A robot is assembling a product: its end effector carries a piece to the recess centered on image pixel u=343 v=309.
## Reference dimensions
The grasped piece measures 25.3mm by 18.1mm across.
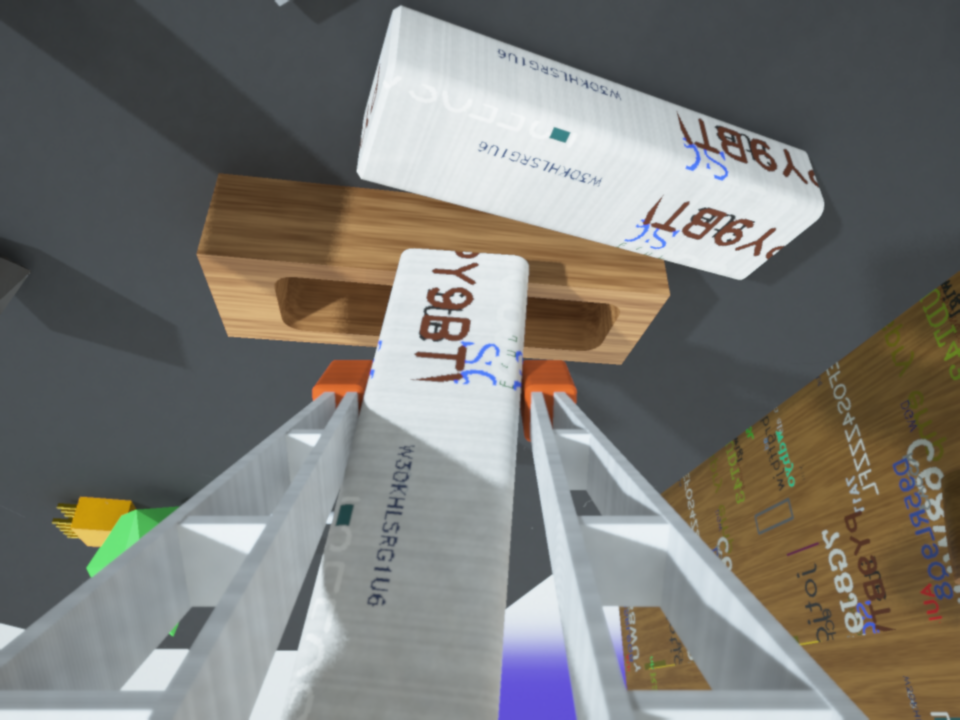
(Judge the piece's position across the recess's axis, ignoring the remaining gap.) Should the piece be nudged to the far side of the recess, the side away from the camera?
Yes
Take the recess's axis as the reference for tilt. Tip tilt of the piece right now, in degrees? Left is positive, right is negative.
-6.9°
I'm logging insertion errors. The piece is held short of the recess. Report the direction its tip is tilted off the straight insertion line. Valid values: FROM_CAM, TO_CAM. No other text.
FROM_CAM
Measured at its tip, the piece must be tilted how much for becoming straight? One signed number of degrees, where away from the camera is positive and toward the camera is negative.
-9.4°
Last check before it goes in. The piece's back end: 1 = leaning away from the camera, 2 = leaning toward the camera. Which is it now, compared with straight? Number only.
2
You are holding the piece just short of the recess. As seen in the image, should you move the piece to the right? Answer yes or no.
No
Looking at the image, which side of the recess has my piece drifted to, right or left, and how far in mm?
Right, 25.5 mm
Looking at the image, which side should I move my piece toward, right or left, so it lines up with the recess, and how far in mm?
Left, 25.5 mm
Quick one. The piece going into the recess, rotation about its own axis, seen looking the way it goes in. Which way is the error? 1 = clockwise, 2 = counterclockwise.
2
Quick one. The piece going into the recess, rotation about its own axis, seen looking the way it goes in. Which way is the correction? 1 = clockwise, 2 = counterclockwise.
1
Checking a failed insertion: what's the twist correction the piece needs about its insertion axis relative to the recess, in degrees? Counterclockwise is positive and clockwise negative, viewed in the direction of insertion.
-8.3°
